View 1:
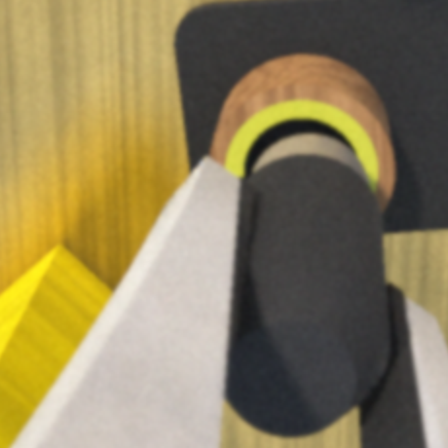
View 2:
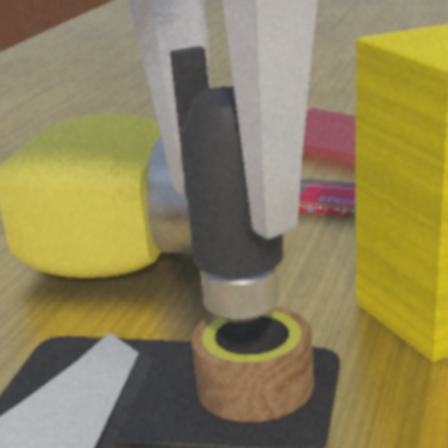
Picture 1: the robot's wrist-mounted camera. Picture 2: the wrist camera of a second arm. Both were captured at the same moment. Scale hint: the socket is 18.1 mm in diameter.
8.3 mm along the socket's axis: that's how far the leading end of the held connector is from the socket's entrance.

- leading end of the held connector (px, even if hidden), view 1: (310, 184)
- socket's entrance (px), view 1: (301, 172)
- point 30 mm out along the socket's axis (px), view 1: (295, 267)
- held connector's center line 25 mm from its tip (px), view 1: (302, 262)
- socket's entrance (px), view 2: (252, 334)
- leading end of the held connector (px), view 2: (241, 308)
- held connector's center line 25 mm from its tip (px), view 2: (235, 210)
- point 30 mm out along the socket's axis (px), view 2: (244, 220)
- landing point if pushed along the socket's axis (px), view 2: (244, 337)
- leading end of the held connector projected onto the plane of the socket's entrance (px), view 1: (311, 162)

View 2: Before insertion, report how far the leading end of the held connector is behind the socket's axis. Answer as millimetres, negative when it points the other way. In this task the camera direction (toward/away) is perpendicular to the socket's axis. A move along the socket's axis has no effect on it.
-1.2

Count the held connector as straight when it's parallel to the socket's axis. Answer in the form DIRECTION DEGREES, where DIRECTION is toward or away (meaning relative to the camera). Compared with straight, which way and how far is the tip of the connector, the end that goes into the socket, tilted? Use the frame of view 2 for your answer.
away 2

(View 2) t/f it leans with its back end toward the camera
true

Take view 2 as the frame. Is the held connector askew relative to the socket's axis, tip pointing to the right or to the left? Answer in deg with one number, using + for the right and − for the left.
-1

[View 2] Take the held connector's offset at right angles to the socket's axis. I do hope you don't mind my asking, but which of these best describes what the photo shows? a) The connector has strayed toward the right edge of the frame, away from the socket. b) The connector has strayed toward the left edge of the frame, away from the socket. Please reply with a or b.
b
